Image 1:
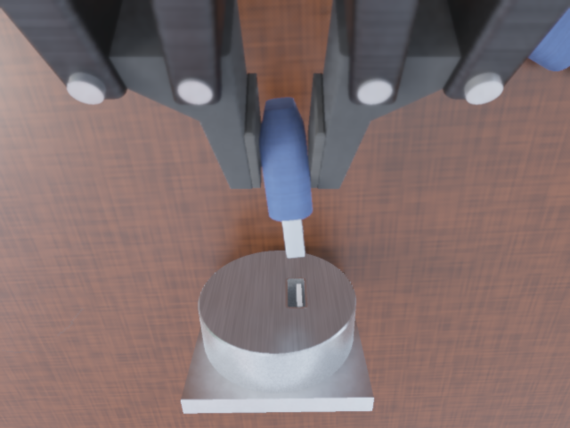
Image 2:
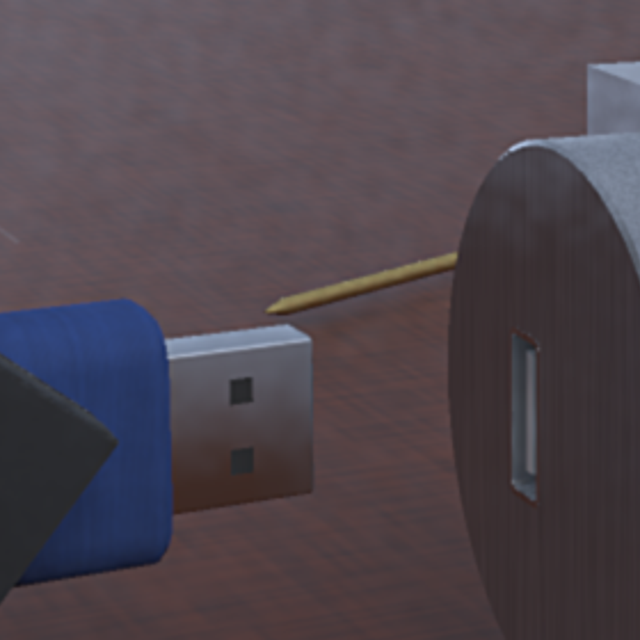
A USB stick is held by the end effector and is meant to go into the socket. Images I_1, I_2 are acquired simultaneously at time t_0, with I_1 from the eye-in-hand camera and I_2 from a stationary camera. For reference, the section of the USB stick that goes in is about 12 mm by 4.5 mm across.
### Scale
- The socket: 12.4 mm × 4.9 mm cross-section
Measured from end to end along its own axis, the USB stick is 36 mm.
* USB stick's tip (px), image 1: [295, 244]
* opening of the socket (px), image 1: [296, 292]
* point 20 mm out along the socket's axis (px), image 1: [295, 231]
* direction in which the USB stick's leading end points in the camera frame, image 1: [0.11, 0.88, 0.47]
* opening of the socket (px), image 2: [524, 417]
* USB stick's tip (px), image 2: [302, 408]
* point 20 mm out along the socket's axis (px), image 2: [274, 447]
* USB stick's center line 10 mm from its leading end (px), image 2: [174, 426]
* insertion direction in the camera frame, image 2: [0.89, -0.08, 0.45]
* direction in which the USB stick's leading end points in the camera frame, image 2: [0.84, -0.09, 0.53]
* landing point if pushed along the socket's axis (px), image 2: [525, 382]
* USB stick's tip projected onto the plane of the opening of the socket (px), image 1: [295, 298]
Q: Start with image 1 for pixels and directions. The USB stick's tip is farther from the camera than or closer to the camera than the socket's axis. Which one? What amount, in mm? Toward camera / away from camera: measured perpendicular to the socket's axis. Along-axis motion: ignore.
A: closer, 2.8 mm
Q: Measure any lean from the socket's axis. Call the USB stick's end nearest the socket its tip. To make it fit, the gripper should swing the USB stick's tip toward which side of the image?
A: Left
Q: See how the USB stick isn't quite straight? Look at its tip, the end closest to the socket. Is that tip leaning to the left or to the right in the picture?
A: Right
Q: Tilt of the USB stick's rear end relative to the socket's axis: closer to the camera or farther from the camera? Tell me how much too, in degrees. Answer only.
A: 0°
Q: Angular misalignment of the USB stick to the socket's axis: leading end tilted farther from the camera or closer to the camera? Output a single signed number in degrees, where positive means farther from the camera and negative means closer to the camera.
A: 0
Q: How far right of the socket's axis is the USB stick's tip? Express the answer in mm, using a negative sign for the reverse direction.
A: -0.1
